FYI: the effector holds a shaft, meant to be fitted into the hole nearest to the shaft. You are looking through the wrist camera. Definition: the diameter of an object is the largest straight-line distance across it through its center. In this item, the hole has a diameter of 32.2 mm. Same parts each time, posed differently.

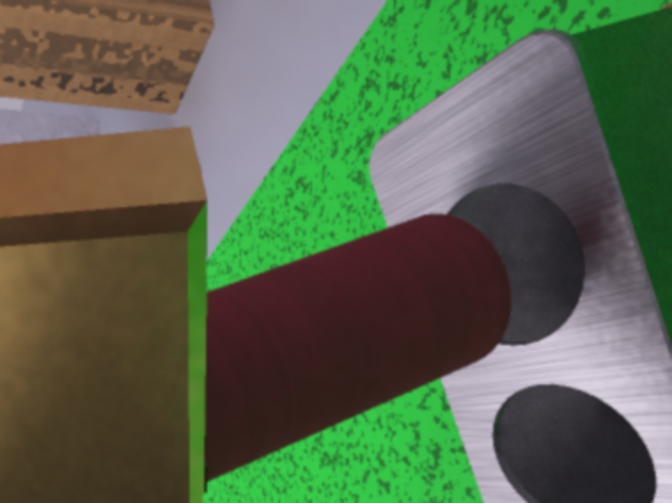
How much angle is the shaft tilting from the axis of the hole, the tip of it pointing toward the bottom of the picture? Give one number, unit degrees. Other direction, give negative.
0
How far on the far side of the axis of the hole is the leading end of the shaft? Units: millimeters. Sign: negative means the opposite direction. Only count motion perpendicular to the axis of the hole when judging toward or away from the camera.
0.0
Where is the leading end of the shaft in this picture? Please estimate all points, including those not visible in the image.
[438, 292]

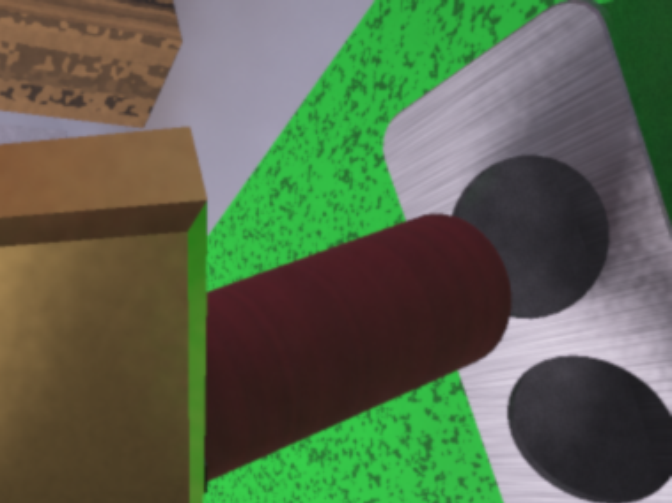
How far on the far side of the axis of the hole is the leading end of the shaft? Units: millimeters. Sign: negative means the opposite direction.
1.7
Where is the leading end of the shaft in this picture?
[438, 292]

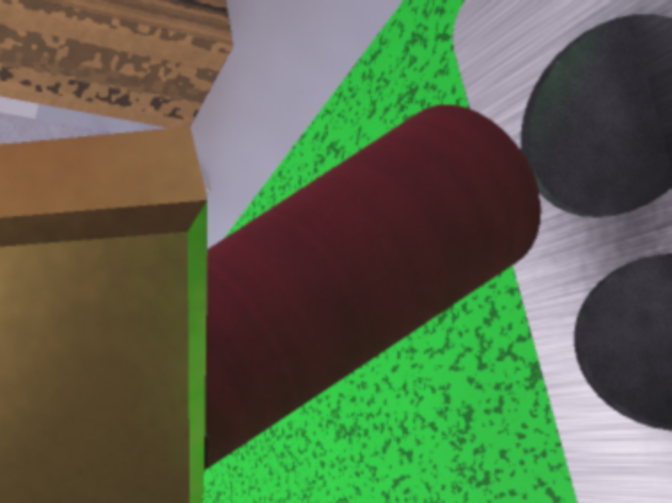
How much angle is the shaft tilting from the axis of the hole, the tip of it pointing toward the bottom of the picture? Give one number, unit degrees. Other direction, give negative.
-19
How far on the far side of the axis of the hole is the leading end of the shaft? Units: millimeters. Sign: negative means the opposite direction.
2.3
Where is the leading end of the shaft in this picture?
[460, 192]

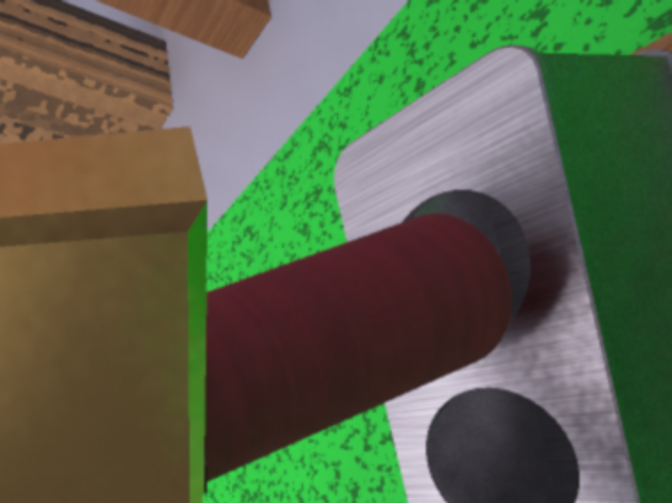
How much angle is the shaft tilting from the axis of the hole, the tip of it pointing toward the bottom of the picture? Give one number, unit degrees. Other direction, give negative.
-9
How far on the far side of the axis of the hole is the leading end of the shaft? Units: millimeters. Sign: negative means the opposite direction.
-5.9
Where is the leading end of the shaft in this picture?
[438, 292]

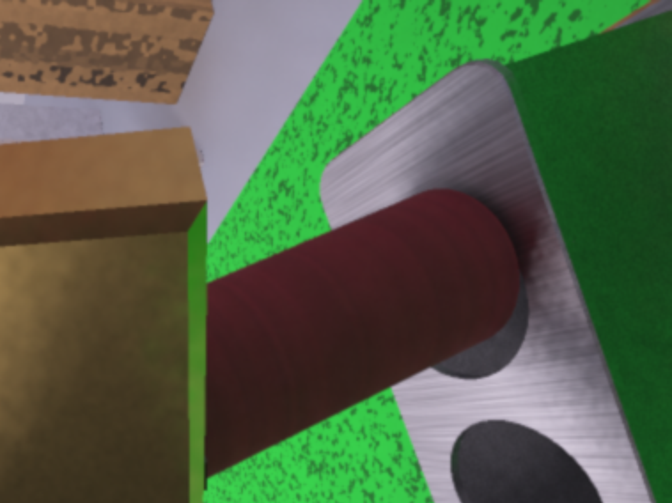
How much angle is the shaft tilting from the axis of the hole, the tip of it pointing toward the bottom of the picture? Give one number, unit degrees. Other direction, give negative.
-2
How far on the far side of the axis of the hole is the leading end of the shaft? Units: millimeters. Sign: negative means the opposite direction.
-2.9
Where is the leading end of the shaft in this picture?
[444, 269]

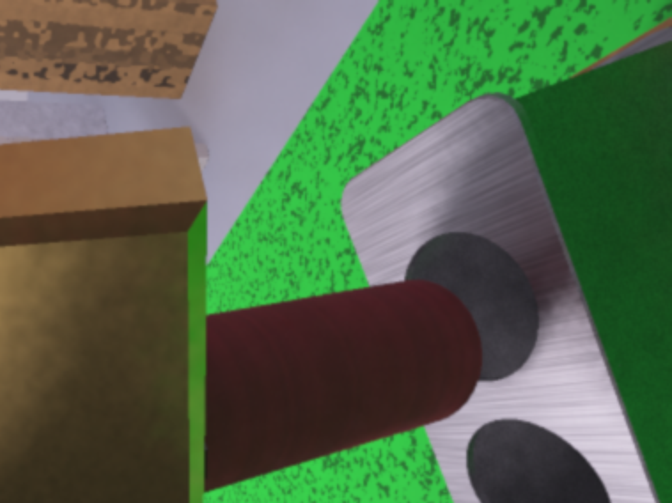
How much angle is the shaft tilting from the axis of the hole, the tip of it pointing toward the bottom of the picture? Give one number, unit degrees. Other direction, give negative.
9
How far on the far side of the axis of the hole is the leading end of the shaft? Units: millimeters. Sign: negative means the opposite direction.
3.4
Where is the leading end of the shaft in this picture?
[413, 352]

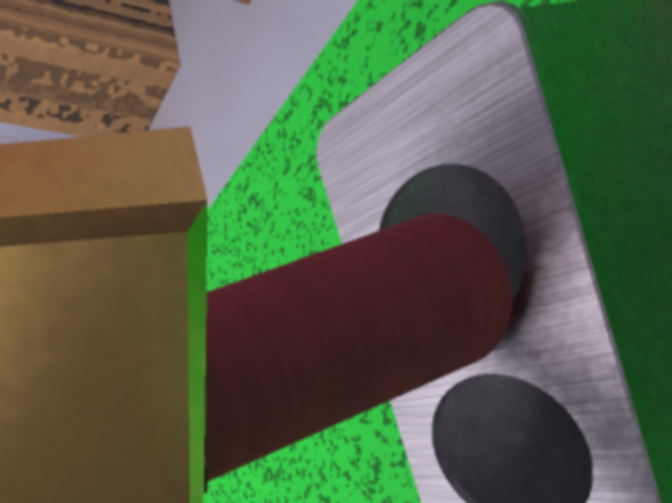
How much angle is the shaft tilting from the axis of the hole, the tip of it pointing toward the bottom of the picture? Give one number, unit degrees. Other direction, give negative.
-3
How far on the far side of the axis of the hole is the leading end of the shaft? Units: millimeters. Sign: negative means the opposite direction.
0.0
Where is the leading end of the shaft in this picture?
[438, 292]

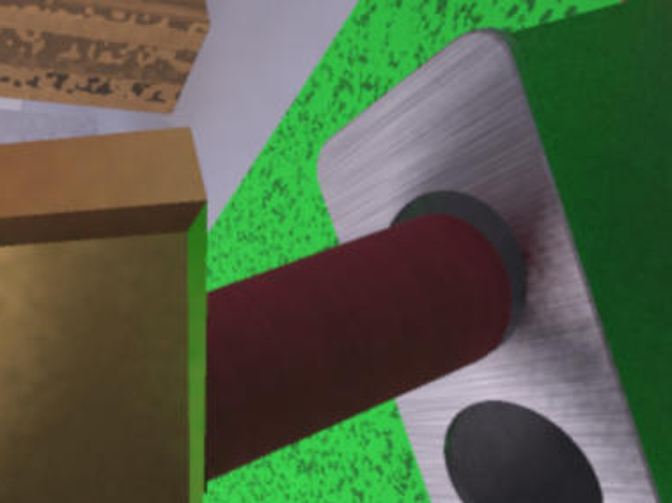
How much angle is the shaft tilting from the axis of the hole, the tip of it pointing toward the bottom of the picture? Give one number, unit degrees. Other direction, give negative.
0
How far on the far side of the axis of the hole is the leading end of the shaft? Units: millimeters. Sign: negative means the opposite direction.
2.1
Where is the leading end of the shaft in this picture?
[438, 292]
